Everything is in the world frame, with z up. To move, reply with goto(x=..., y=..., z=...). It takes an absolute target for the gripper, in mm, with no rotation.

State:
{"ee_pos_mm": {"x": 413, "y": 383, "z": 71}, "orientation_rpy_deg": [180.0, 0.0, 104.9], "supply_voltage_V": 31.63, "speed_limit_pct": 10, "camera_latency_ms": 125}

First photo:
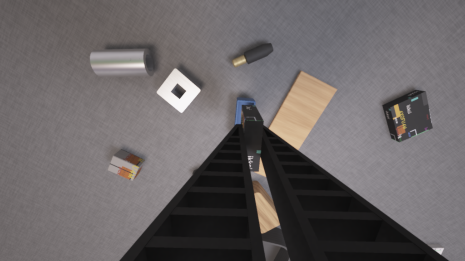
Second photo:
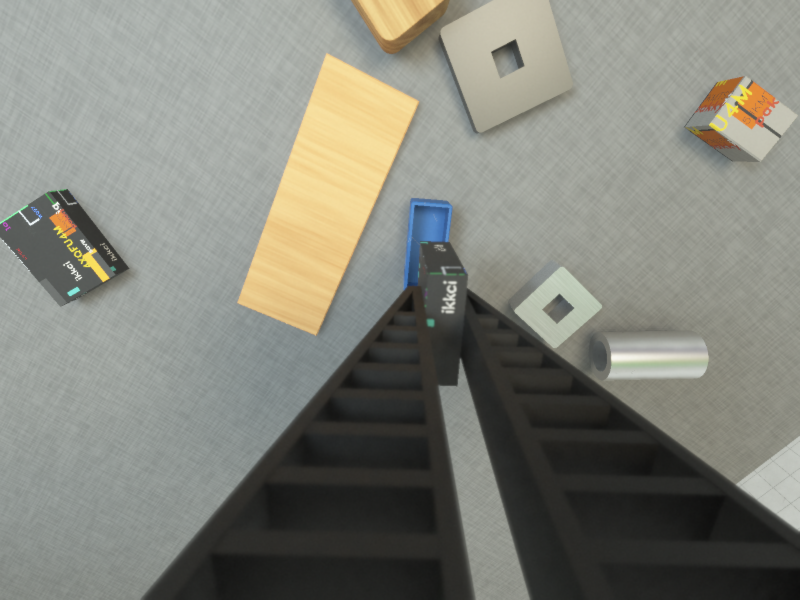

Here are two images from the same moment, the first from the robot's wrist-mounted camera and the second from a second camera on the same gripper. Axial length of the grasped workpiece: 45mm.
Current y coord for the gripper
383 mm
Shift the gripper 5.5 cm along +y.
goto(x=413, y=438, z=71)
